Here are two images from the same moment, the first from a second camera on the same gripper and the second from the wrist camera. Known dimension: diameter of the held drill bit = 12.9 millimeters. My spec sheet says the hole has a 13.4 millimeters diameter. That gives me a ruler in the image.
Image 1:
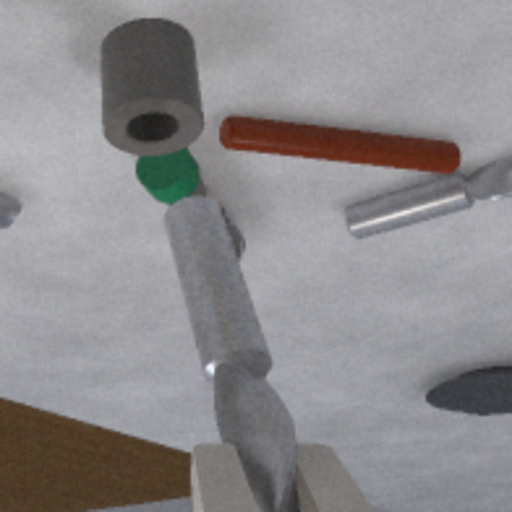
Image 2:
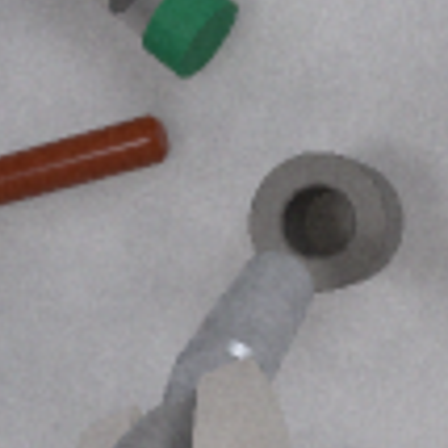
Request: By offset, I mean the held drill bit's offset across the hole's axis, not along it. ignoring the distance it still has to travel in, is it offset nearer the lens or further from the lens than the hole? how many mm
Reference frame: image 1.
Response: nearer the lens, 8.2 mm
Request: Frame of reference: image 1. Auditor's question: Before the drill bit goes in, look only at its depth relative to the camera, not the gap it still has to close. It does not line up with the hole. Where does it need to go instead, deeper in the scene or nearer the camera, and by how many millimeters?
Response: Deeper in the scene, 8.2 mm
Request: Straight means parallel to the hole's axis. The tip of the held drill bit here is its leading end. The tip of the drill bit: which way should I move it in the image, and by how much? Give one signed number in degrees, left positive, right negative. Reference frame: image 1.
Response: -8°
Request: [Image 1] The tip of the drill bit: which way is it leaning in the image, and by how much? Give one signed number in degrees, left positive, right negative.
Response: 8°
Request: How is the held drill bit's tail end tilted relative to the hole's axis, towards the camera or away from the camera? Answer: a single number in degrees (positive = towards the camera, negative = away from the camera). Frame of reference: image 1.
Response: 14
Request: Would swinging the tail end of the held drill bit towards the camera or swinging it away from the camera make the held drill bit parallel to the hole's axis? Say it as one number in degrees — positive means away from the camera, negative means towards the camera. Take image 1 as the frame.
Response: 14
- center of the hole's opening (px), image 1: [153, 129]
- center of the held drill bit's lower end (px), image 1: [190, 212]
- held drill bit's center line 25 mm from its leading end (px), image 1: [218, 302]
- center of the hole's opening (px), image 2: [316, 222]
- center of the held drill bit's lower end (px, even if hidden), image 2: [275, 287]
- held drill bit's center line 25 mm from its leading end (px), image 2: [243, 341]
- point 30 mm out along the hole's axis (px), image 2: [283, 221]
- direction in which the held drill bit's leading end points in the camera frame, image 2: [0.26, -0.35, 0.90]
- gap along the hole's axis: 0.0295 m
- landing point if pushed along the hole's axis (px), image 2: [309, 280]
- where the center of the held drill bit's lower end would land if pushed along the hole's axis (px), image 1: [179, 107]
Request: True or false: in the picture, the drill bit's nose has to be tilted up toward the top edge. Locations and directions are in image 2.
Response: False
